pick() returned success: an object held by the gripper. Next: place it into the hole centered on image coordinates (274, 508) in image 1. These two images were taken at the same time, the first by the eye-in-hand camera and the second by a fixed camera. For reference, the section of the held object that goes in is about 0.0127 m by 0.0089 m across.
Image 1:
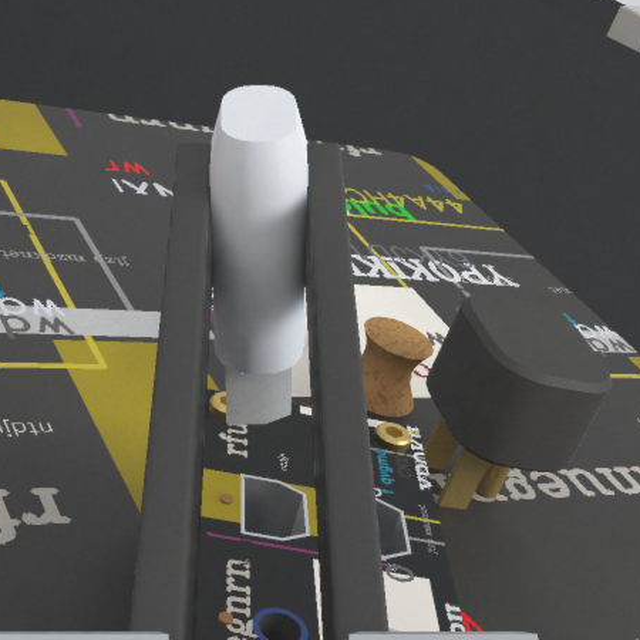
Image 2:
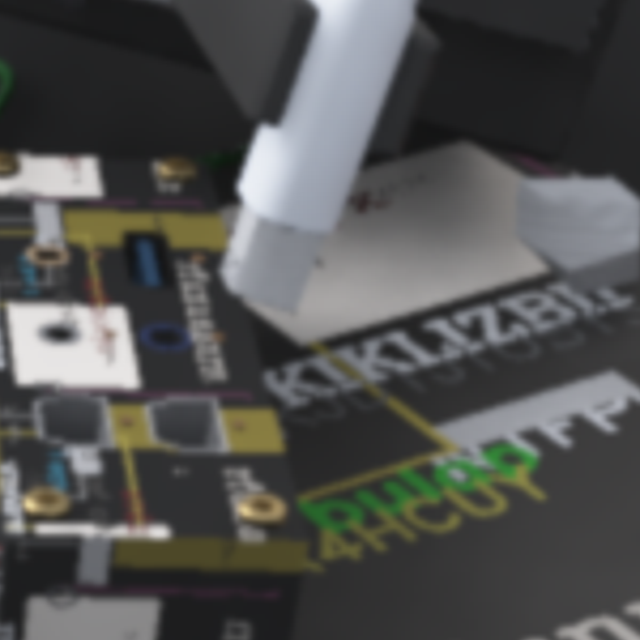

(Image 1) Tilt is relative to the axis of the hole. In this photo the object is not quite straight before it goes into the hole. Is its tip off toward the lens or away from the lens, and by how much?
Away from the lens, 12°
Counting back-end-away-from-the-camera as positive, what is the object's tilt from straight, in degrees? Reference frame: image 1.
-12 degrees
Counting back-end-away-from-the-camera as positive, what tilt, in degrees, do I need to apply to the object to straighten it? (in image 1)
12 degrees
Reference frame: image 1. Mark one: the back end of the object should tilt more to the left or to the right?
right
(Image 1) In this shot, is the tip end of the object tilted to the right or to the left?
It's tilted to the right.
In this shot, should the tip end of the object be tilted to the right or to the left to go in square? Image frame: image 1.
It should be tilted to the left.
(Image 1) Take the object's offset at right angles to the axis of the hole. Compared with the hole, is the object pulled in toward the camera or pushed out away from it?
Pulled in
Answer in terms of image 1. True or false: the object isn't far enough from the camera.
True
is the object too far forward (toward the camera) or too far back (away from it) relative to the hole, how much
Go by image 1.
too far forward, 2.5 mm
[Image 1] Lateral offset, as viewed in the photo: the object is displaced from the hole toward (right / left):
Left
